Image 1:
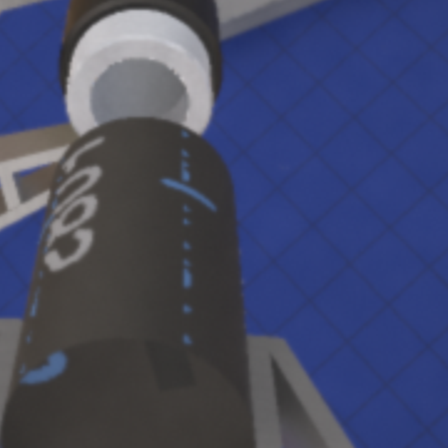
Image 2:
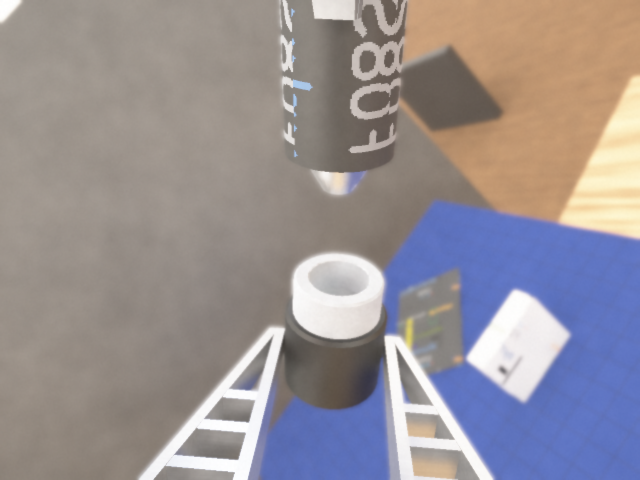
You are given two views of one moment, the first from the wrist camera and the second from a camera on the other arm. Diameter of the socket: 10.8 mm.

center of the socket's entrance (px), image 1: (139, 103)
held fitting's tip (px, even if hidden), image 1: (144, 167)
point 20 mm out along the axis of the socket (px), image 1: (135, 199)
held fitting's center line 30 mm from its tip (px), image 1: (132, 359)
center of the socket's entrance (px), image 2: (339, 276)
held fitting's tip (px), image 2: (338, 188)
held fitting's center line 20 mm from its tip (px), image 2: (341, 57)
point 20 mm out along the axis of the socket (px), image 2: (348, 171)
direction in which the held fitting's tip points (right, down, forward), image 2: [-0.01, 0.86, 0.52]
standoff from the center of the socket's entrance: 17 mm
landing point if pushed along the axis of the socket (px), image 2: (331, 272)
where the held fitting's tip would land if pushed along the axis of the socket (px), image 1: (146, 90)
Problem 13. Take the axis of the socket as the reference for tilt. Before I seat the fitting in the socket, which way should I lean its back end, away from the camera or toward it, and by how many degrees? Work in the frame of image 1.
Away from the camera, by 2.3 degrees.
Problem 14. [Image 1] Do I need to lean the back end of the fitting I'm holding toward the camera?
No.
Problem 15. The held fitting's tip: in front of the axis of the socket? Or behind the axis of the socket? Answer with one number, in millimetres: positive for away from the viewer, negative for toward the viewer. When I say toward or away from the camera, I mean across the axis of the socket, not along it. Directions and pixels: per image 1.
-2
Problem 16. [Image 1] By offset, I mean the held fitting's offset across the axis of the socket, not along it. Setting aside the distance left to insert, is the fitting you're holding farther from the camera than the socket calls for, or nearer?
Nearer
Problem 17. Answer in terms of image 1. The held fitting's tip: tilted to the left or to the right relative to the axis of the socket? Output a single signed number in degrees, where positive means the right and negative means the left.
+0.8
